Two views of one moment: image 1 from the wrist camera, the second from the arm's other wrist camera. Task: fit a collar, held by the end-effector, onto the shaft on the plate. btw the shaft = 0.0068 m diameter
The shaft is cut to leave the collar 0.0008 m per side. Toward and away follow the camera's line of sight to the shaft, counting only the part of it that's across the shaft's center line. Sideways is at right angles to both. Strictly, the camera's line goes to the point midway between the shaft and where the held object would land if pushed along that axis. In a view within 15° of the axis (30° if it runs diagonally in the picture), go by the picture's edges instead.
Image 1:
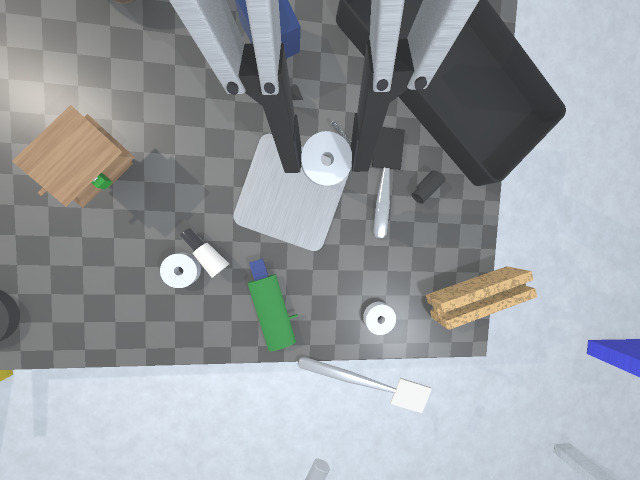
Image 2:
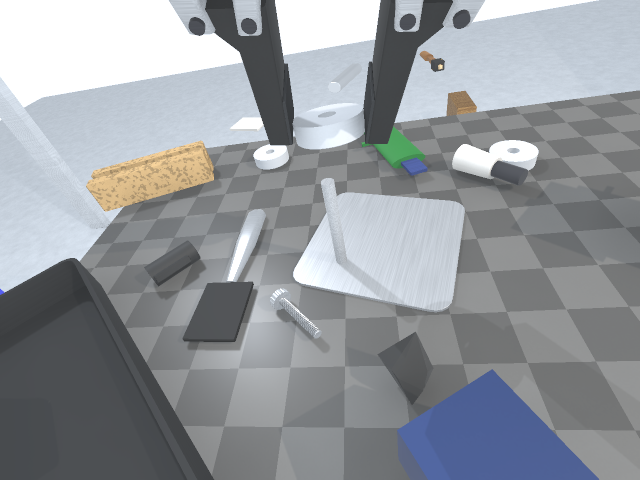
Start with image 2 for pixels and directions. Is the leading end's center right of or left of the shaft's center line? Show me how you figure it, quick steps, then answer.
Leading end at (330, 135), shaft at (327, 181)
Gap along the axis ≈ 22.4 mm
Pushed straight on, it lands at (337, 176)
Its miss has a component of 10.6 px right
Scale that way ≈ 1.97 px/mm
Offset = 10.6 / 1.97 = 5.4 mm
Answer: right

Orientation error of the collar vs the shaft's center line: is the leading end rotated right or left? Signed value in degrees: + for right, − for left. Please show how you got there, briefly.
Leading end at (330, 135)
10 mm back along its center line: (326, 114)
If it were straight, that would be at (327, 114)
The difference has a component of 0.5 px left
At about 2.24 px/mm, that's 0.5 / 2.24 = 0.2 mm
Its top leans asin(0.2 / 10) = 1° that way, so its leading end points right
Answer: 1

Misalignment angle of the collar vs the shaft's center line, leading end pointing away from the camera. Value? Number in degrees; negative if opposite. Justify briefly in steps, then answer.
If it were straight, the collar would be seen about 65° from end-on
It's seen about 72° from end-on
Its top leans 72 - 65 = 7° away from the camera, so its leading end points towards the camera
Answer: -7

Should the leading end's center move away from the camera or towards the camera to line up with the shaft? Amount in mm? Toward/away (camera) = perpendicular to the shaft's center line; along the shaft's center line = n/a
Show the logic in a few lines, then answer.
Image 2: leading end at (330, 135), shaft at (327, 181)
Image 1: leading end at (324, 161), shaft at (327, 164)
Let g be the gap along the axis, d the offset away from image 2's camera, and s the offset to the right in image 2
s ≈ 5.4 mm
In image 2 it looks 20.5 mm out along the axis: 0.85 g + 0.53 d - 0.01 s = 20.5
In image 1 it looks 0.9 mm out along the axis: 0.27 g - 0.78 d - 0.57 s = 0.9
Solving: g = 22.5 mm, d = 2.7 mm
Answer: towards, 2.7 mm
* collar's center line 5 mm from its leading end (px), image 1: (326, 160)
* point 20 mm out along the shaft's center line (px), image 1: (331, 157)
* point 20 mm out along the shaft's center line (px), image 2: (320, 145)
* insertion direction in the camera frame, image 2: [0.17, 0.73, 0.66]
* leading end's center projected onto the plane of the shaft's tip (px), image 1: (320, 168)
